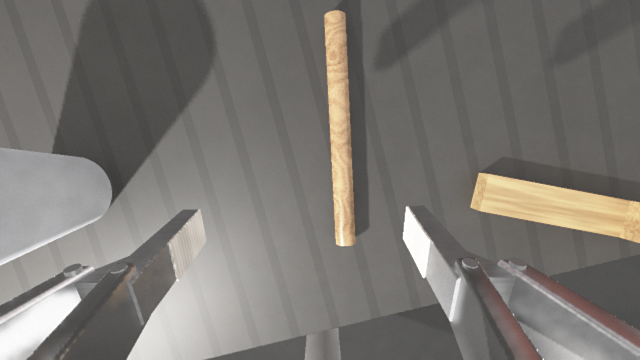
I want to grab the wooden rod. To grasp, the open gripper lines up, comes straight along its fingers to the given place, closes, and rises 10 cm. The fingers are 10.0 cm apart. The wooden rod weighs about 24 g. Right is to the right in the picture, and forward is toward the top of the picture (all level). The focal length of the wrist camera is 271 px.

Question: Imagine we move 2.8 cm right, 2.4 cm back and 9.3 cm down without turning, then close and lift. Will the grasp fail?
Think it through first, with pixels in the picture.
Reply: Open fingertips: (285, 224) and (404, 222)
Their height above the table: 0.8 cm
Way in: clear.
The fingers overlap it by 1.1 cm from their tips.
Width at the pads: 1.6 cm
Once gripped, the pads press on it head-on.
Weight: about 24 g
Center of mass: (340, 134)
The pads can hold that.
Answer: No
